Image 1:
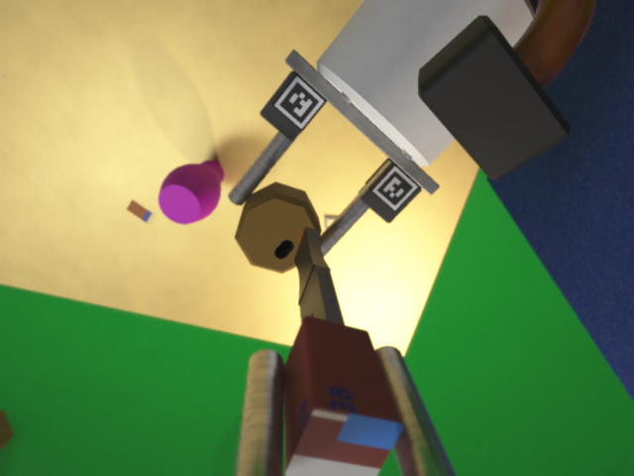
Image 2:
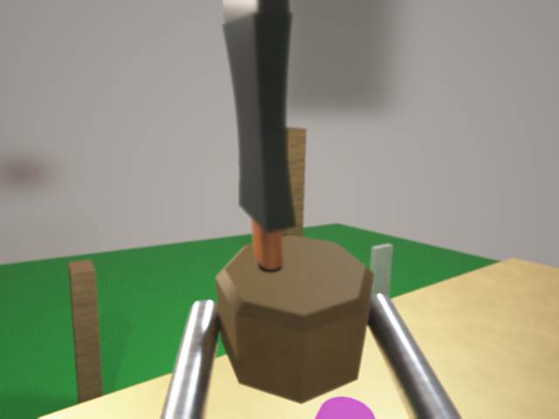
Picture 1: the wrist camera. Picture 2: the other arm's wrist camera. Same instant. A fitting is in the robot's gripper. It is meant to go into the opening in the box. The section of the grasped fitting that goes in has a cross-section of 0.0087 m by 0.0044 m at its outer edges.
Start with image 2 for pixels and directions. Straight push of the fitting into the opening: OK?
Not yet. Swing the fitting's rear end 2° right, pivoting on its tip. Turn it 22° clockwise, as seen from its rear end. Move the fitting 0.6 mm right and 13.4 mm farther from the camera. Then push it straight in.

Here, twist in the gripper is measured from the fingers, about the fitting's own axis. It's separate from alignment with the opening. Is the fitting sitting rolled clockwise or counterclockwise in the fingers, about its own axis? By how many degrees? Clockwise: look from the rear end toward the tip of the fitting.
Clockwise, 19°
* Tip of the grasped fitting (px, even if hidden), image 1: [305, 236]
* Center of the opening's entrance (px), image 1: [284, 249]
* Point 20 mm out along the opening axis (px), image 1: [283, 267]
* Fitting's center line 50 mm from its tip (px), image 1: [315, 295]
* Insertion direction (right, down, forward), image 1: [-0.06, -0.35, 0.93]
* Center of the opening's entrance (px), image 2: [270, 261]
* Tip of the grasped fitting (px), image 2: [267, 259]
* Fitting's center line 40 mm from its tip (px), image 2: [255, 52]
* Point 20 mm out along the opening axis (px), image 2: [270, 188]
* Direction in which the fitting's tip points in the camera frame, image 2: [0.04, 0.92, 0.39]
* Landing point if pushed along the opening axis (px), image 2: [268, 293]
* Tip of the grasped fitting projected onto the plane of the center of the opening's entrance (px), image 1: [304, 229]

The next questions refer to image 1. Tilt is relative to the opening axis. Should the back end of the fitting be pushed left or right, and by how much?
Left, 2°

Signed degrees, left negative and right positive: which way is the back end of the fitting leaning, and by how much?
+2°
